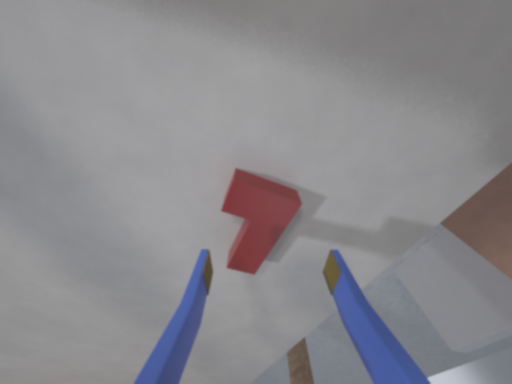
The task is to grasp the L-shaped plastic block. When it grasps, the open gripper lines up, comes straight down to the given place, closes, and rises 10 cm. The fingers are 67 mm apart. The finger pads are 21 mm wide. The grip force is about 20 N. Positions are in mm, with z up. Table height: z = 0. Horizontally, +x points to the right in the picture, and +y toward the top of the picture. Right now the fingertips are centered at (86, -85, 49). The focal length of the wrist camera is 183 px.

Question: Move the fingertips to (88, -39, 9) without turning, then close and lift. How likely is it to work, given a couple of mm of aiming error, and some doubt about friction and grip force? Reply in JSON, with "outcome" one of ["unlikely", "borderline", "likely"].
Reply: {"outcome": "unlikely"}
